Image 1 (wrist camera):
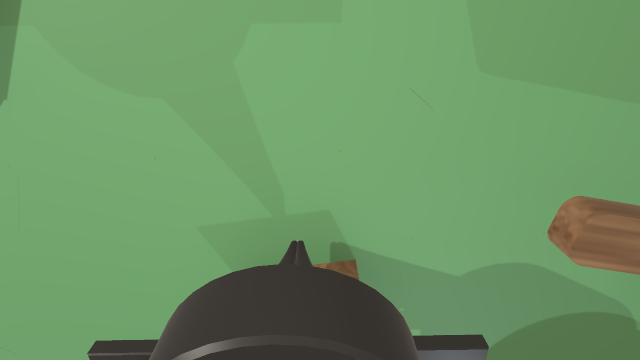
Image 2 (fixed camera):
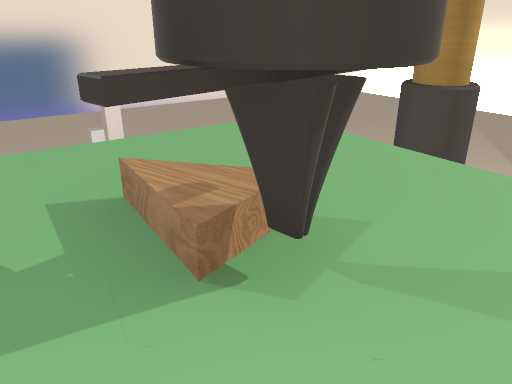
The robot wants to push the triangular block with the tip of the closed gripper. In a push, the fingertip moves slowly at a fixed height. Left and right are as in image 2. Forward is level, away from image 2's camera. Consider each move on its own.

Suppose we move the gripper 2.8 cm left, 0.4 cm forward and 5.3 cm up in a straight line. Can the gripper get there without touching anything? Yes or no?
Yes

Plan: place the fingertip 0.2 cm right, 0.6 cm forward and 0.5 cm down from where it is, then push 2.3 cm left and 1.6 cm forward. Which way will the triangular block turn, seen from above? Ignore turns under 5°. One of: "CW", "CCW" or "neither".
neither

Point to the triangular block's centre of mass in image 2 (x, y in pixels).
[202, 202]

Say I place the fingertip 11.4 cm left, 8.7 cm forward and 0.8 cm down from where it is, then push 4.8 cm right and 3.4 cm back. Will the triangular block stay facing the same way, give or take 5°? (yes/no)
yes

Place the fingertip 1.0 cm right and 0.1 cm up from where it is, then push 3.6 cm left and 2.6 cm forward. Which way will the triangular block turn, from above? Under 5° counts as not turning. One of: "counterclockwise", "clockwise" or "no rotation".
no rotation

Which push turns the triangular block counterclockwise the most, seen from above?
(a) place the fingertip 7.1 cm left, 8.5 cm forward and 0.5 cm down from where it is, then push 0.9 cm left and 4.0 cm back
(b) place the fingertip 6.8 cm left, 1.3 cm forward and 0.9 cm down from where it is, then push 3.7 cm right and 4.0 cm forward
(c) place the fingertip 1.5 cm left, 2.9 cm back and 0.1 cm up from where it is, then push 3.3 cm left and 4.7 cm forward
(a)

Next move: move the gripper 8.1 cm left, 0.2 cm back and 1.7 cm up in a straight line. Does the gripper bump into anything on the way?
Yes
